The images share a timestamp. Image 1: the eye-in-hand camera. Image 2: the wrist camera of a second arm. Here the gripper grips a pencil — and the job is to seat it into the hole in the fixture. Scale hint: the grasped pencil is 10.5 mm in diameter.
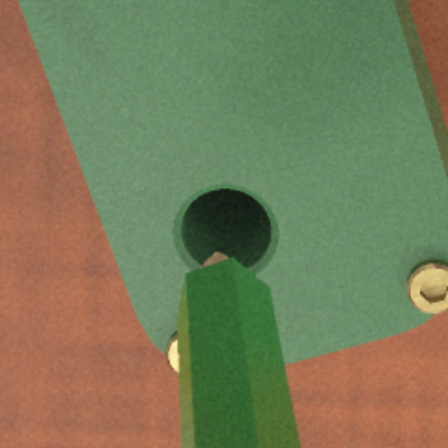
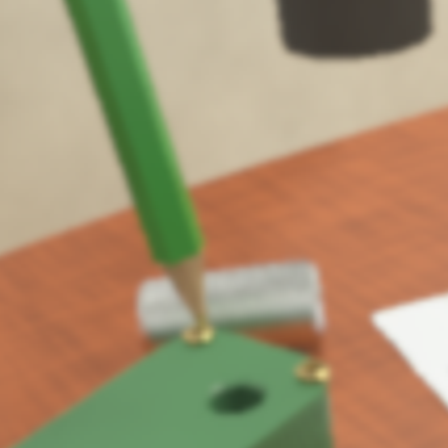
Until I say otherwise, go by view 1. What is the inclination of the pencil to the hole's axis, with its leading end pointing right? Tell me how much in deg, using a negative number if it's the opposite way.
-5

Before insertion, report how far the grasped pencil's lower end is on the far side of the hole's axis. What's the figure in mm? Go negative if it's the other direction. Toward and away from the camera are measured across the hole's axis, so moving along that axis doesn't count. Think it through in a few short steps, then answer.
View 1: leading end at [217, 256], hole at [225, 233]
View 2: leading end at [204, 330], hole at [235, 396]
Let g be the gap along the axis, d the offset away from view 1's camera, and s the offset to the right in view 1
s ≈ -0.5 mm
In view 1 it looks 2.7 mm out along the axis: 0.38 g + 0.92 d = 2.7
In view 2 it looks 13.5 mm out along the axis: 0.85 g + 0.14 d + 0.51 s = 13.5
Solving: g = 16.8 mm, d = -4.0 mm
Answer: -4.0

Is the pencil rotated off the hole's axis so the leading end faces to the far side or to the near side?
far side

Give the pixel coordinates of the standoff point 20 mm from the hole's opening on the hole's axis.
[213, 299]

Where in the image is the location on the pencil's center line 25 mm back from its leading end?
[225, 328]

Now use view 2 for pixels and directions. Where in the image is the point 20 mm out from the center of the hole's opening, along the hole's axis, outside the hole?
[221, 310]

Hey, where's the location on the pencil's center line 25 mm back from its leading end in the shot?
[166, 215]

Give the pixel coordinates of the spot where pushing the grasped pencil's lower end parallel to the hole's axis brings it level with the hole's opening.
[217, 403]

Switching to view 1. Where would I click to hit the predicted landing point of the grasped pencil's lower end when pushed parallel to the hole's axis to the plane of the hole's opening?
[227, 203]

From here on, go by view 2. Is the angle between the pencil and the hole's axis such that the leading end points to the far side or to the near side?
near side

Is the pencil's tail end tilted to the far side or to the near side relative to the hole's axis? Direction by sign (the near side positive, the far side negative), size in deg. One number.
-3
